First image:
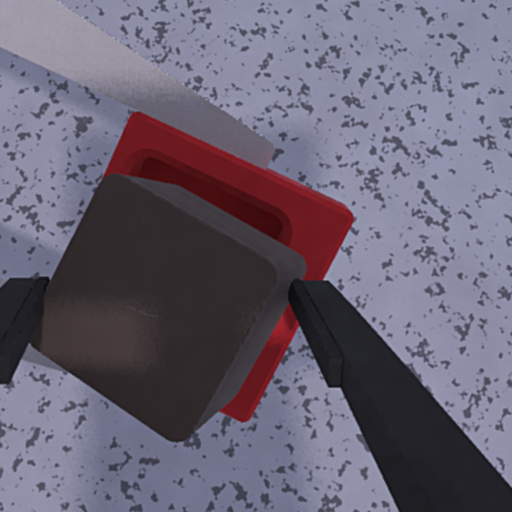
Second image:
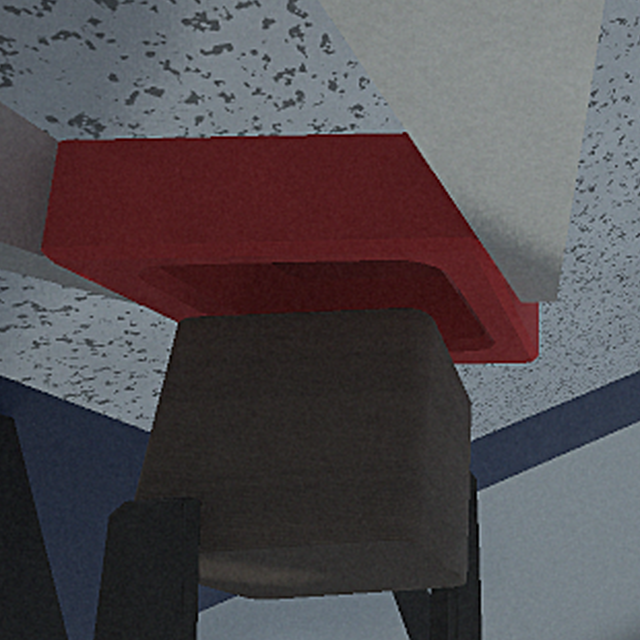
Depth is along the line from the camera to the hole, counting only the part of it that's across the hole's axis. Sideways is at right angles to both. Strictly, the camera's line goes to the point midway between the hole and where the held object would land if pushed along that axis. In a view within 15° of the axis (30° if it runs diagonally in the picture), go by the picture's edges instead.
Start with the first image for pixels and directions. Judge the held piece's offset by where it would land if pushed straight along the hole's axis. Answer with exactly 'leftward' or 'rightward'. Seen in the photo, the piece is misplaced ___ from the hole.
rightward
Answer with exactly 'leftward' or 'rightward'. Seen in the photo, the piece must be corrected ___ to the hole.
leftward
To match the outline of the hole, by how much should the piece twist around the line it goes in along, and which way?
Anticlockwise, 2°.
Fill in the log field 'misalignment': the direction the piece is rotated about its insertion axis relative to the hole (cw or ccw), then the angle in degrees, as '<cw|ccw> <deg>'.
cw 2
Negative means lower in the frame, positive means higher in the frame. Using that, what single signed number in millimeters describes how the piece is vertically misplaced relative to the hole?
-5.8 mm
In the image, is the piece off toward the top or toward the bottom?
Bottom
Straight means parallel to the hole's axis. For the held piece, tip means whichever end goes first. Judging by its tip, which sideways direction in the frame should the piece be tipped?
Left
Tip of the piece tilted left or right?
Right
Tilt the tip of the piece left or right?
Left
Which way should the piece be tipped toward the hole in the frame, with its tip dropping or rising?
rising
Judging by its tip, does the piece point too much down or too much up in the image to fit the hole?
down
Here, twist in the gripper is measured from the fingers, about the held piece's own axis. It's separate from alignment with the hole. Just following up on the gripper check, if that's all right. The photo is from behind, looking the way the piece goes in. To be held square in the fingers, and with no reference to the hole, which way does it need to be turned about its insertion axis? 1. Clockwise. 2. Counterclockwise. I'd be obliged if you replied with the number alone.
2
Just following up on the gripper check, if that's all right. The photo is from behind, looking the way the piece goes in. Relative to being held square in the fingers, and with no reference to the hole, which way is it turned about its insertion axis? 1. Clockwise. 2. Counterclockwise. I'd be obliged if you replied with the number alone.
1
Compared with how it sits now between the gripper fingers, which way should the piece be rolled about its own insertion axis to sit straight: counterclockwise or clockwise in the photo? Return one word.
counterclockwise
